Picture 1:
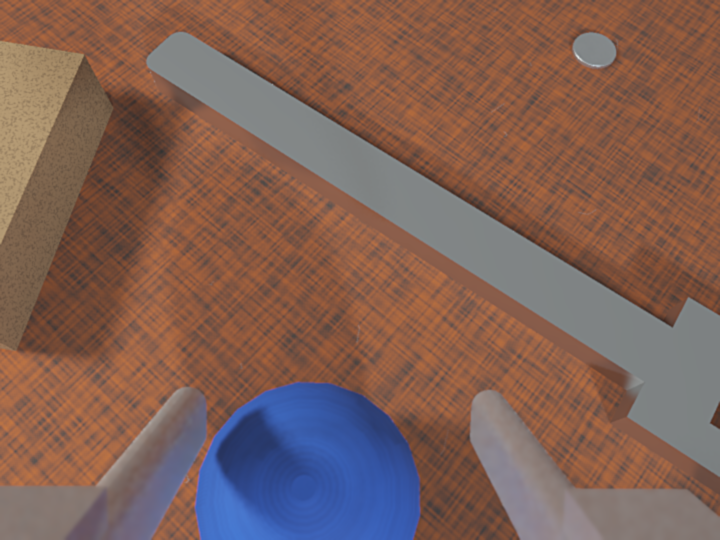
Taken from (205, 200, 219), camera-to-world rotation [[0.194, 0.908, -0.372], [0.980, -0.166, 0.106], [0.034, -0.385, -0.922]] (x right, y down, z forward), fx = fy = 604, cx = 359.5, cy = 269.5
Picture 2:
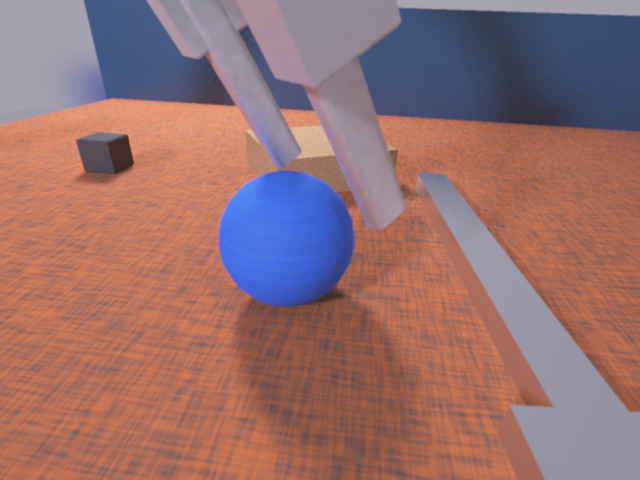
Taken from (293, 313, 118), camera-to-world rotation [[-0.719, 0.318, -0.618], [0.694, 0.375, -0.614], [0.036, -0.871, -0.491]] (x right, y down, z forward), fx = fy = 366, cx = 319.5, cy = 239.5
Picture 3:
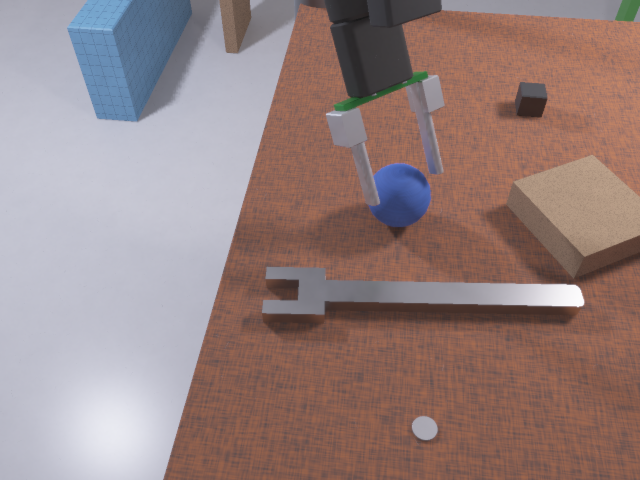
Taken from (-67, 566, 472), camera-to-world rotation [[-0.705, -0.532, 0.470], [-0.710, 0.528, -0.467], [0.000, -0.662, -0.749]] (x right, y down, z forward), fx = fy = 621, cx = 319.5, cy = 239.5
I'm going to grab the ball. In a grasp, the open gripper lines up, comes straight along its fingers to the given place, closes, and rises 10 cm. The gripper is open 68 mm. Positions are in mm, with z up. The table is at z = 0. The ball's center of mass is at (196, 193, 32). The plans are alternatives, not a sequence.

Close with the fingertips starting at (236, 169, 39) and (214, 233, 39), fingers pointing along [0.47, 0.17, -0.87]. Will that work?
No.

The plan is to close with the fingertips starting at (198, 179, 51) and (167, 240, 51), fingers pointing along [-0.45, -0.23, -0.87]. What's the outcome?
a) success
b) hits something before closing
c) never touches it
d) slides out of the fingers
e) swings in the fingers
b
